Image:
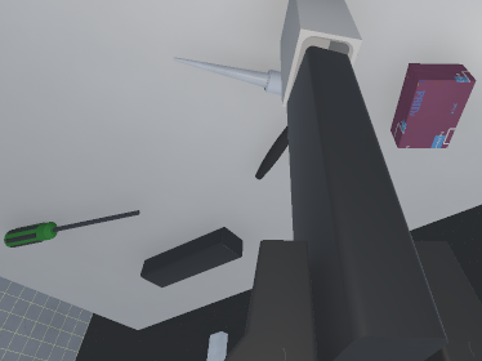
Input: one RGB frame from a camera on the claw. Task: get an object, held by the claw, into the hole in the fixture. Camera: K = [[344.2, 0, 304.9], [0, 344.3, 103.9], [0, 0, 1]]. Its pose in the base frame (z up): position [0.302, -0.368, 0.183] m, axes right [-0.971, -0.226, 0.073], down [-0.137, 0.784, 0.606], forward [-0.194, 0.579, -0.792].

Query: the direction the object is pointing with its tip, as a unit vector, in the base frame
[0.00, 0.00, -1.00]

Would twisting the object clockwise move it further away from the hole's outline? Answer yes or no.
Yes

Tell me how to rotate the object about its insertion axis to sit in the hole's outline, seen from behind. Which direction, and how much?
Counterclockwise, 5 degrees

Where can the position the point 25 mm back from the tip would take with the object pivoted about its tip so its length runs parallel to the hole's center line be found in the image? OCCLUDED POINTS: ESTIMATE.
[324, 124]

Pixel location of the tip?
[316, 82]

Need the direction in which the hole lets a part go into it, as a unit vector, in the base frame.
[0.00, 0.00, -1.00]

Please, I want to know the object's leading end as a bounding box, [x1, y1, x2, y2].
[285, 44, 351, 115]

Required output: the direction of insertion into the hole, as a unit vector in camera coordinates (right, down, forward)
[-0.07, -0.61, 0.79]

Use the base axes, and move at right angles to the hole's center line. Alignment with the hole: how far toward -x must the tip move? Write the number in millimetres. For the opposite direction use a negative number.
3.1

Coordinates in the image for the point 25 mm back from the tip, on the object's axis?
[324, 124]

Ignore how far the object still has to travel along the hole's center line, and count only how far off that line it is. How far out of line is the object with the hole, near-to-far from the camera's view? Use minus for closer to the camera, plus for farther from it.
-3.5 mm

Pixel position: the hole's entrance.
[319, 75]

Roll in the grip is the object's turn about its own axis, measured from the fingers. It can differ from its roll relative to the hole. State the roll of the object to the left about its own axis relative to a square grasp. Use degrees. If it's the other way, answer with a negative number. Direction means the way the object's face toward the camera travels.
-10

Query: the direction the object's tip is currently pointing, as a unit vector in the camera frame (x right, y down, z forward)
[-0.07, -0.61, 0.79]

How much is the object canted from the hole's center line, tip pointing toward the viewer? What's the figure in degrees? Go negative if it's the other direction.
0

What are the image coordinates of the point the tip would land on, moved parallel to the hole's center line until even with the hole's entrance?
[314, 69]

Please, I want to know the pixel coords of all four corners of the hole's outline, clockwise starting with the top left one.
[307, 37], [352, 46], [330, 107], [290, 101]

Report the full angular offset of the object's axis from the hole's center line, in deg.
0
